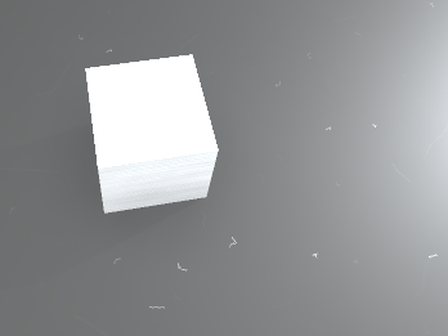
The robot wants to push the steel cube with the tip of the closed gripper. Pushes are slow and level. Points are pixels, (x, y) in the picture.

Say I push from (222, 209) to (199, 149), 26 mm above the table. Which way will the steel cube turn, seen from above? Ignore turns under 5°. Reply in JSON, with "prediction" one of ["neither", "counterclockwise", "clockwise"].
{"prediction": "counterclockwise"}
